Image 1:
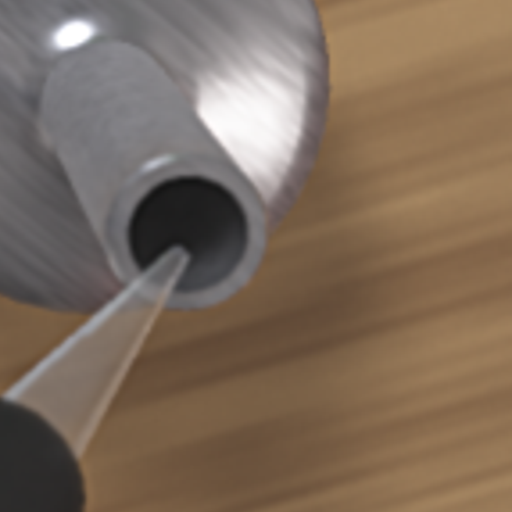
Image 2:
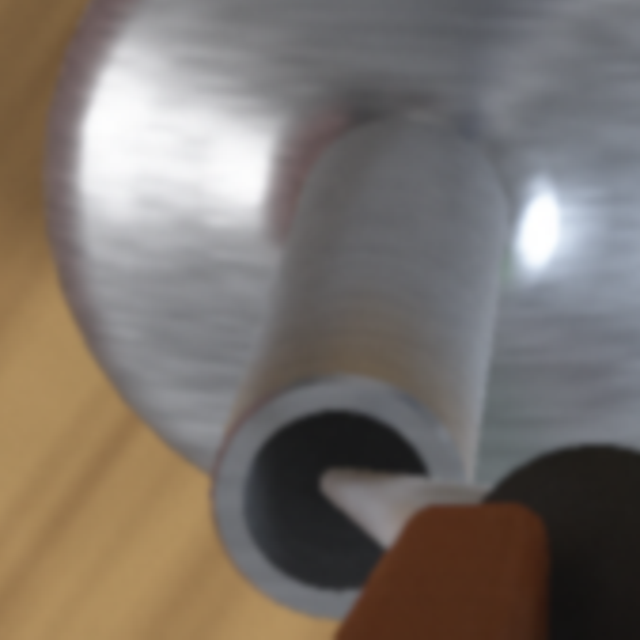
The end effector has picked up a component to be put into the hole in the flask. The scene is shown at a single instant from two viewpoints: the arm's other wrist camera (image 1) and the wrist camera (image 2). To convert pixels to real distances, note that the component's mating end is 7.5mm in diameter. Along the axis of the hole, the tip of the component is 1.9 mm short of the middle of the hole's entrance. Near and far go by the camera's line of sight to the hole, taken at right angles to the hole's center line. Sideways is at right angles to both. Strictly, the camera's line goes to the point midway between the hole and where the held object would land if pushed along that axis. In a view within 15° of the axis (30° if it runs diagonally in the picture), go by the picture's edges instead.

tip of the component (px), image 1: [178, 256]
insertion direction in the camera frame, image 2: [0.00, -0.17, 0.99]
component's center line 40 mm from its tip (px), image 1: [36, 432]
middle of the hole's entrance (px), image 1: [188, 234]
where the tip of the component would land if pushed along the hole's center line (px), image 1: [174, 249]
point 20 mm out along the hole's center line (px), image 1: [234, 307]

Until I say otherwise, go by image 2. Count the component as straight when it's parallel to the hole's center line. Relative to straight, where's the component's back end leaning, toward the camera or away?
It's leaning toward the camera.

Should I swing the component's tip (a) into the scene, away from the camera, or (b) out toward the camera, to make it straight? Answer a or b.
b
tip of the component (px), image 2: [335, 483]
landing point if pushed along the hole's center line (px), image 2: [338, 469]

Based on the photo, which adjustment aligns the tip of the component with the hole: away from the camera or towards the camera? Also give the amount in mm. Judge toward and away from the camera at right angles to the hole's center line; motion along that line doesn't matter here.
away, 1.7 mm
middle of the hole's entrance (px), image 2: [338, 500]
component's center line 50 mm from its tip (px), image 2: [596, 598]

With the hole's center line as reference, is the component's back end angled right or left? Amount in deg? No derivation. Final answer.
right, 13 degrees

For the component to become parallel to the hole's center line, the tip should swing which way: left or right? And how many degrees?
right, 13 degrees
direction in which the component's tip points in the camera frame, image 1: [0.39, -0.19, 0.90]

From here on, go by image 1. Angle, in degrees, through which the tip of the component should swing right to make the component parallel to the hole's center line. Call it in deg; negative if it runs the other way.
-20

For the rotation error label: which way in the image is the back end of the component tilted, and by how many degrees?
Left, 20°

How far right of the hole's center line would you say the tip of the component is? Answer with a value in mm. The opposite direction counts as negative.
-1.6

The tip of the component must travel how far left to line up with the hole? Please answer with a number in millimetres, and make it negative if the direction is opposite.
-1.6
